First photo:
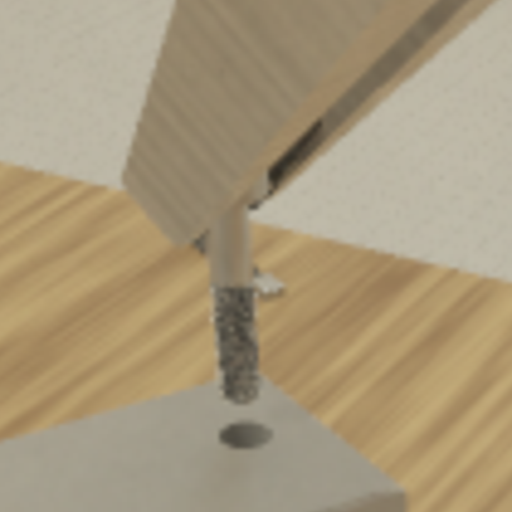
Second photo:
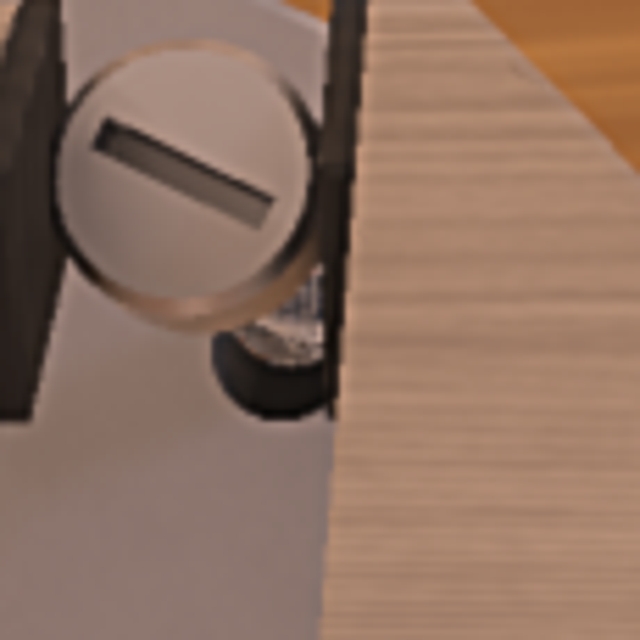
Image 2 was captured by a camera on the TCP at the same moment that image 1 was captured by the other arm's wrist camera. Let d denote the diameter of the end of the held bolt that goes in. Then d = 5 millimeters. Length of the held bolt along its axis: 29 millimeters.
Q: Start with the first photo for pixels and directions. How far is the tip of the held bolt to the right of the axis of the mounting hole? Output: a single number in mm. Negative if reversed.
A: 0
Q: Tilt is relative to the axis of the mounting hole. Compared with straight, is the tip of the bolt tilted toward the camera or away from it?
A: The tip is tilted 1.8° away from the camera.
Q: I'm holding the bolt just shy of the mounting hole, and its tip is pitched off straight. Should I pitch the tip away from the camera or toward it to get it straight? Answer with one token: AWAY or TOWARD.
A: TOWARD
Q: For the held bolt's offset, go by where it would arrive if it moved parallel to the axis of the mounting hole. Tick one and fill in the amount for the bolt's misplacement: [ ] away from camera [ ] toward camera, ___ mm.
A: Away from camera, 1 mm
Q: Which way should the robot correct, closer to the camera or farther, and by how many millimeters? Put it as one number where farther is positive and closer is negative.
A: -1 mm
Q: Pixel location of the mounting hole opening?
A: (245, 435)
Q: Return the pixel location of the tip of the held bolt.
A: (239, 394)
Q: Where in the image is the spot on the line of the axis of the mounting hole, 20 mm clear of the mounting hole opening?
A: (237, 273)
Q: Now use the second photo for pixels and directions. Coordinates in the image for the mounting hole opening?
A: (282, 350)
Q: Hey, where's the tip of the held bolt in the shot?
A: (291, 308)
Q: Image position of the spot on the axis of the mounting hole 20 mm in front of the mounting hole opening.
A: (233, 272)
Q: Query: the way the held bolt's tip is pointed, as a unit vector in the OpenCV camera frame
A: [0.05, 0.21, 0.98]
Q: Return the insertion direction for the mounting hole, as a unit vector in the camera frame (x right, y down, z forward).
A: [0.02, 0.21, 0.98]
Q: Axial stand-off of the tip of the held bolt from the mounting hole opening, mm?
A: 5 mm
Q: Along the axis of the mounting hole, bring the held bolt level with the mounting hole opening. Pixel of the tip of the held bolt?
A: (301, 325)
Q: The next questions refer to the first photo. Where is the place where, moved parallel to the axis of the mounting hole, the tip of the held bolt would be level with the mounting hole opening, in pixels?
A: (241, 429)
